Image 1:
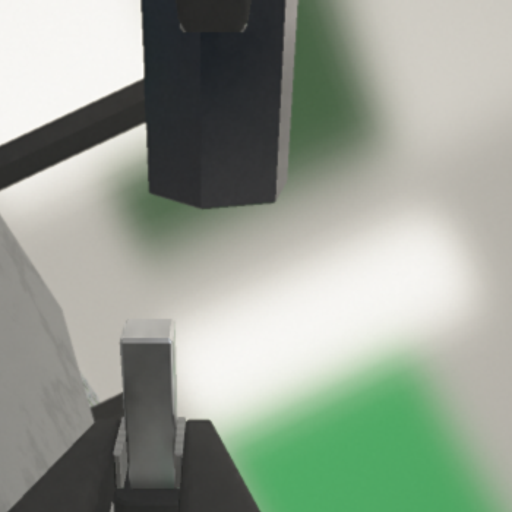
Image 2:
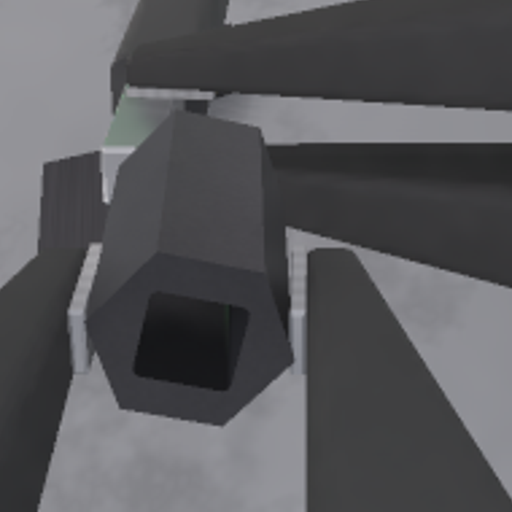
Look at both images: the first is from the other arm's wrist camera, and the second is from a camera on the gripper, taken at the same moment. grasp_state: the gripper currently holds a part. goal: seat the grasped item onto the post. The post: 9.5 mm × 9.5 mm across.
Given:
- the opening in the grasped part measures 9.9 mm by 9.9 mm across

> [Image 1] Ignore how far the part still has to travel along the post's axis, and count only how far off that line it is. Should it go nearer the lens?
No
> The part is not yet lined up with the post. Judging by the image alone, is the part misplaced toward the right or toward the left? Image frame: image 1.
Toward the right
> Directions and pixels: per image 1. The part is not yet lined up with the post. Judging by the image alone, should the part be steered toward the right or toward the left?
Toward the left
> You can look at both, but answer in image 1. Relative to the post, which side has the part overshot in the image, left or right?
Right
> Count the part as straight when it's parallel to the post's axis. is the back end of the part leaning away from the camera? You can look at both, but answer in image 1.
no
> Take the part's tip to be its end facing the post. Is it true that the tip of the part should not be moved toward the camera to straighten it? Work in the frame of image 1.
No
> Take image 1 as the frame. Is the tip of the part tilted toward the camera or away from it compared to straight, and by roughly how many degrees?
Away from the camera, 3°
